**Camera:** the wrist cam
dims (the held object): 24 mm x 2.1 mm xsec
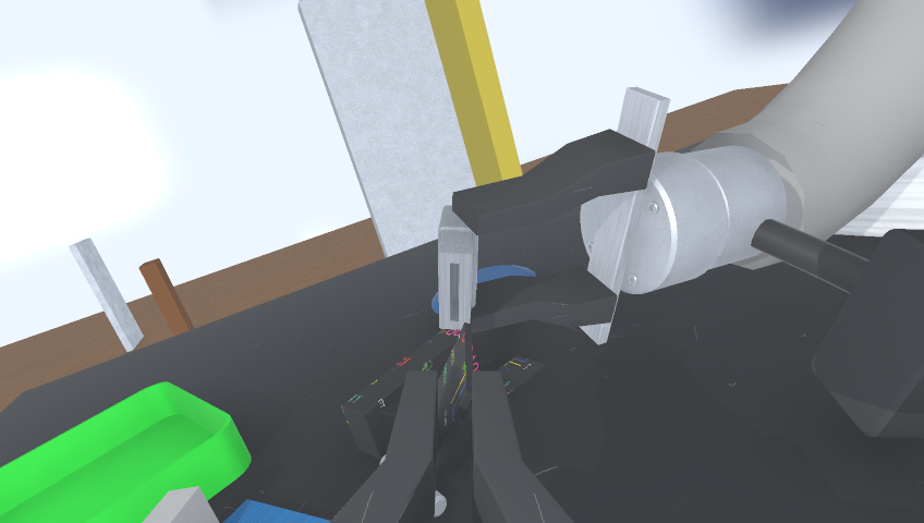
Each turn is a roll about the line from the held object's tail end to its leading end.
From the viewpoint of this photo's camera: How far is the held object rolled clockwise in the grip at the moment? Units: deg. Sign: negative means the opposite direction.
20
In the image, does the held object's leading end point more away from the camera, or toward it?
away
